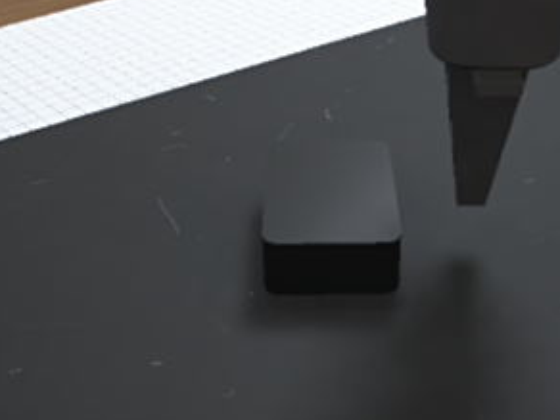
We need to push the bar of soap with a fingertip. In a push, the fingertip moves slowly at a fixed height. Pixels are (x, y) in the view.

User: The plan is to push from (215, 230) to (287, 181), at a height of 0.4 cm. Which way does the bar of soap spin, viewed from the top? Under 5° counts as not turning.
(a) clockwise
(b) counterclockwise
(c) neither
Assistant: a
